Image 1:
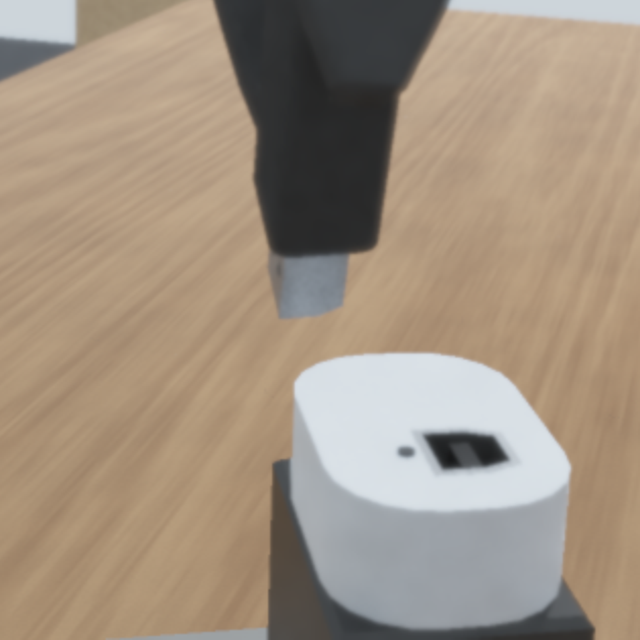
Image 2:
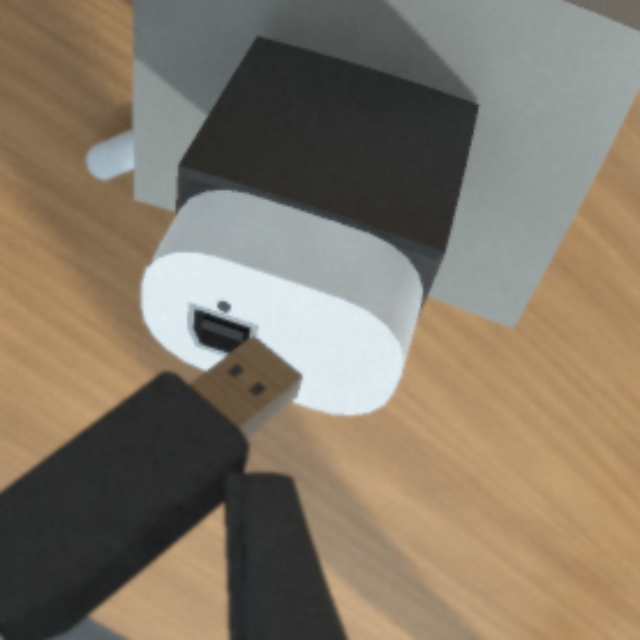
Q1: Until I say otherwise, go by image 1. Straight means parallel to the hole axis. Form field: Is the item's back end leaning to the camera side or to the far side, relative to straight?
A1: The back end leans 25° to the camera side.
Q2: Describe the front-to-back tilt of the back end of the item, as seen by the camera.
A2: Leaning toward the camera
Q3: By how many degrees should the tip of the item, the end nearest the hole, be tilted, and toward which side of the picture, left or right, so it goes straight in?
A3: 4° to the right
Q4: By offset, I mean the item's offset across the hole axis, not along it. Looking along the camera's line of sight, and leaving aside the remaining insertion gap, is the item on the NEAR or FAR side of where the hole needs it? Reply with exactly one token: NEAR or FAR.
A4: FAR
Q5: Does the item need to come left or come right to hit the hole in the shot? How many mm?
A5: Right, 18.6 mm
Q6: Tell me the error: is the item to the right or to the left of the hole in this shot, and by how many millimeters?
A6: To the left, 18.6 millimeters
